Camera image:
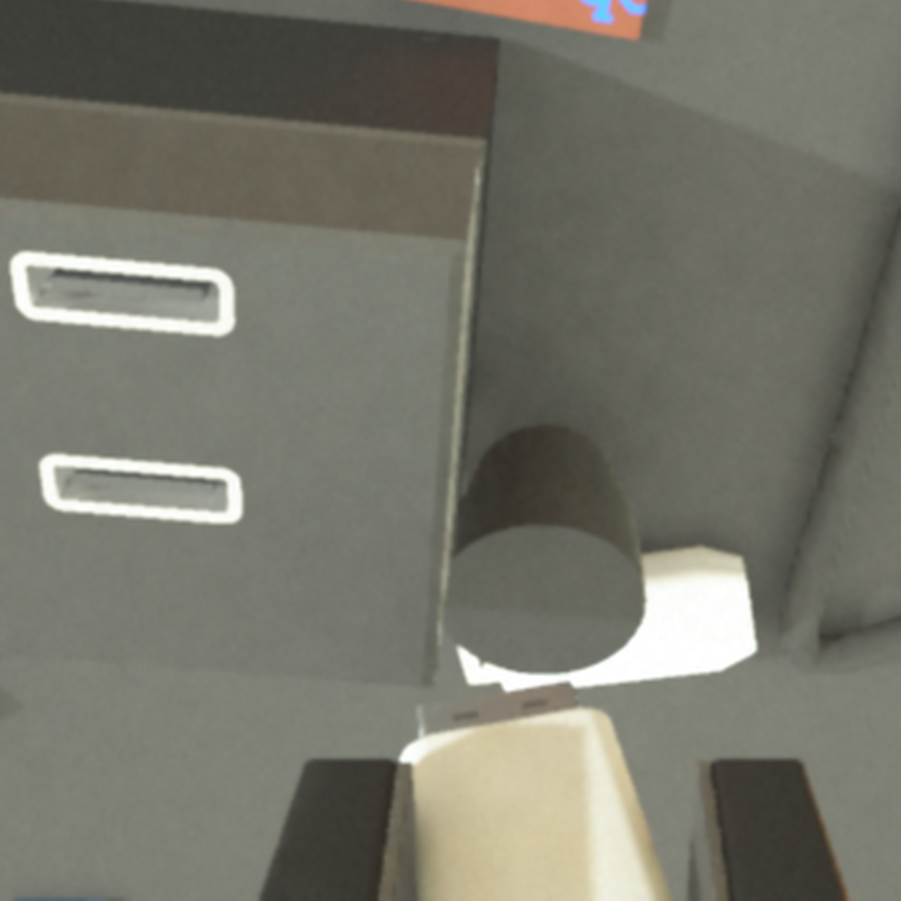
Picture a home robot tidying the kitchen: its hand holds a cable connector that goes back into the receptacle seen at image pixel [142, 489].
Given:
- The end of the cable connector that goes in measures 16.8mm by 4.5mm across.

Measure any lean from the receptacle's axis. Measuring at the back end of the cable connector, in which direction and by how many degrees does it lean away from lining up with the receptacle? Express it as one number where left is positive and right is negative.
-12°

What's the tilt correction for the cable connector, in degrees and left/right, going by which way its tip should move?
12° right

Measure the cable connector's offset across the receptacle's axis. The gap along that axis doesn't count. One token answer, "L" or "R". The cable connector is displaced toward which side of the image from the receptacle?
R

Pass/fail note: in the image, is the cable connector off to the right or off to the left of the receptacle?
Off to the right

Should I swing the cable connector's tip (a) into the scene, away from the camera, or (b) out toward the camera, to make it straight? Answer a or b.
b

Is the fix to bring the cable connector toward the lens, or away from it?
Toward the lens, 18.9 mm.

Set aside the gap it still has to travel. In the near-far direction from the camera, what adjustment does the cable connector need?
Move it nearer the camera.

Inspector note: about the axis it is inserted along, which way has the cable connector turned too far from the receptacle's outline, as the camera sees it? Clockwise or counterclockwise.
counterclockwise
